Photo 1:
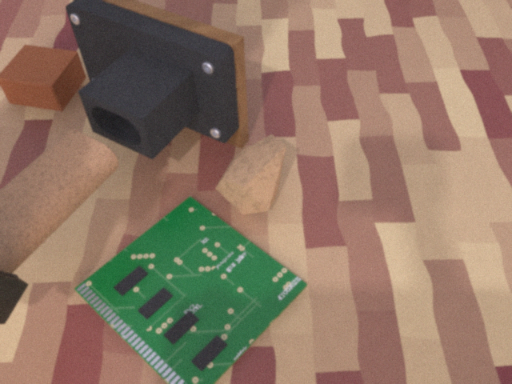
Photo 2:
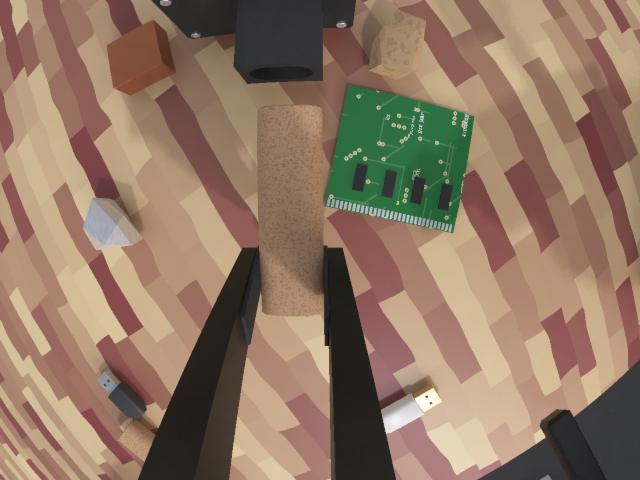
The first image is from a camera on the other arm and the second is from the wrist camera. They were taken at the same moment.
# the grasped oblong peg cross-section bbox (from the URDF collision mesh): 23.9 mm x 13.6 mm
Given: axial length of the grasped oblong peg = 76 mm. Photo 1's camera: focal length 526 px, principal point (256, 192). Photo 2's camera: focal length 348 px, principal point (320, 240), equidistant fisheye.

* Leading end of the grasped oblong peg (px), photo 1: (94, 148)
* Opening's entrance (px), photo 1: (115, 126)
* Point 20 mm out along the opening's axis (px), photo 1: (80, 158)
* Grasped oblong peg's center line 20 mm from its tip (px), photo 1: (55, 184)
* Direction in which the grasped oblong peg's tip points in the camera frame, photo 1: [0.51, -0.67, 0.54]
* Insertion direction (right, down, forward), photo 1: [0.52, -0.67, 0.53]
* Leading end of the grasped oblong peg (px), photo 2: (289, 108)
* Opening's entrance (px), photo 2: (280, 73)
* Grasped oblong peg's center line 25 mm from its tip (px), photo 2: (290, 175)
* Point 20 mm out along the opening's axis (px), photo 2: (280, 122)
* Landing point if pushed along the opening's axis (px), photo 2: (290, 70)
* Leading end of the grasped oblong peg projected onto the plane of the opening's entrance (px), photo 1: (121, 123)

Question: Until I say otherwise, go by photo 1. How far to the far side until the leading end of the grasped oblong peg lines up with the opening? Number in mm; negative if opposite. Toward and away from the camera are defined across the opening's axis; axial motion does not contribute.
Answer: 5.1

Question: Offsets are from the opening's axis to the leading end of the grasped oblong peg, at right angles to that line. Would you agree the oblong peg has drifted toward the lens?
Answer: Yes

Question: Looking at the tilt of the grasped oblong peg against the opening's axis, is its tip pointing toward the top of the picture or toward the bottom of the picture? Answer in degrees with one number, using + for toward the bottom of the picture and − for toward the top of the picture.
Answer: -0.5

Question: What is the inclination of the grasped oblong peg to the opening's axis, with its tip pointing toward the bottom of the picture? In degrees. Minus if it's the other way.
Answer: -0.5
